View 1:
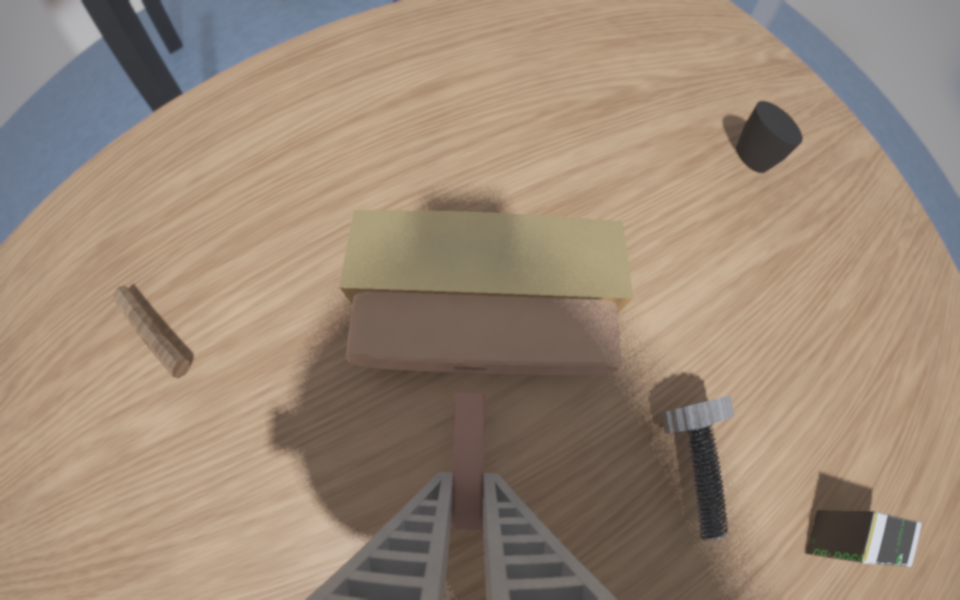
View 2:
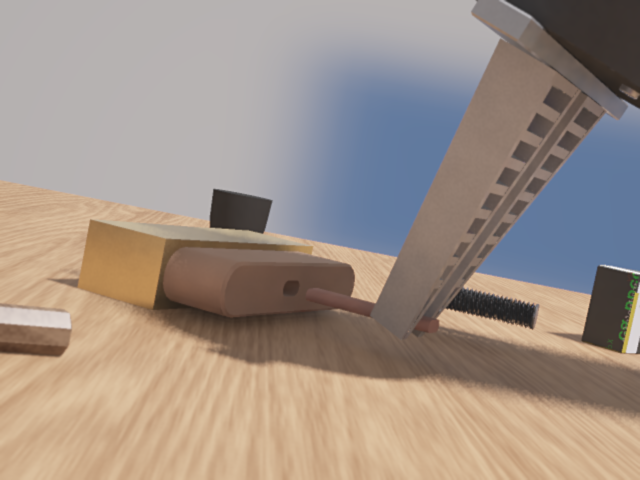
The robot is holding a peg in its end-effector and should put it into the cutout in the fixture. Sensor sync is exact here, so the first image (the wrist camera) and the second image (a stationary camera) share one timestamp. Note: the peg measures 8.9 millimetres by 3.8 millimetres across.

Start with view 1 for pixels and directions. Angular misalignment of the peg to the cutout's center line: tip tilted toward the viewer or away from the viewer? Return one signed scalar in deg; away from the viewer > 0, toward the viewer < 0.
0
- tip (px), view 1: (470, 393)
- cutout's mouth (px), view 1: (471, 368)
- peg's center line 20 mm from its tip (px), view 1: (468, 461)
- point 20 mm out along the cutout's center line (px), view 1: (468, 435)
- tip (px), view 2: (312, 294)
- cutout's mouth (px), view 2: (291, 288)
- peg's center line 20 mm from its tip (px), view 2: (371, 309)
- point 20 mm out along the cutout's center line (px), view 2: (348, 303)
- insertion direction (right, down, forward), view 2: [-0.87, -0.20, 0.45]
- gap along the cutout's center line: 7.6 mm
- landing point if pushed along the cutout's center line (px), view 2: (291, 288)
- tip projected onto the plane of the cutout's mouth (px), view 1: (471, 368)
